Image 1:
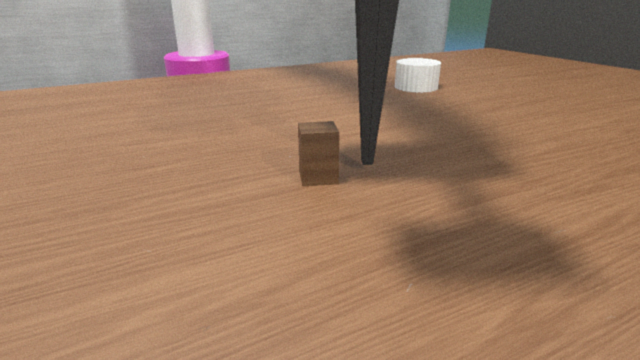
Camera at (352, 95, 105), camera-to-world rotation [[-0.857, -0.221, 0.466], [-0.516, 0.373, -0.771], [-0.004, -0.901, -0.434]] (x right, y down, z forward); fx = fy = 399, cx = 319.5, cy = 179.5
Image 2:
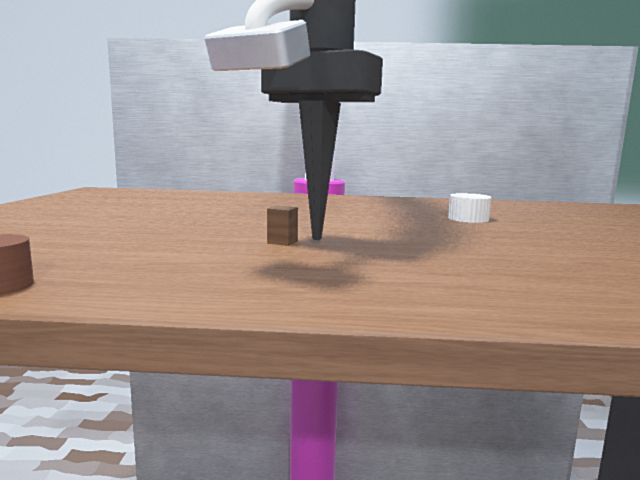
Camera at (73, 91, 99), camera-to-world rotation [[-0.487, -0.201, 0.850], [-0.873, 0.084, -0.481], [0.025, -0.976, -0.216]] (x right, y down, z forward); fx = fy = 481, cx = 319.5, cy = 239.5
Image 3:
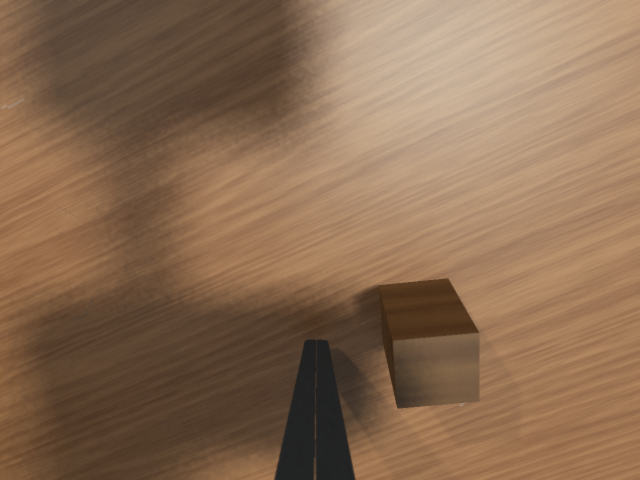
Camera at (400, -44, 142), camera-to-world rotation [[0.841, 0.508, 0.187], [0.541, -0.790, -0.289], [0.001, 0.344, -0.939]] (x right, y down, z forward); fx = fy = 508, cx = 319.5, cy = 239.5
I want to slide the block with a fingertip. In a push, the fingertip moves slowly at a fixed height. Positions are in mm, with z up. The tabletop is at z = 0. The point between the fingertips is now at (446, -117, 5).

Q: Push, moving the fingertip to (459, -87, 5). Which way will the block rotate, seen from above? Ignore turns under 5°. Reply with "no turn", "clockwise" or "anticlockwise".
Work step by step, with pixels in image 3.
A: The push goes from (316, 345) to (405, 294).
In image 3, it goes mostly right.
The center of mass is at (424, 338). Projected to the push's height, it's at (417, 319).
The push's line passes above the center of mass.
Pushing right, above the center of mass, turns it clockwise.
Answer: clockwise
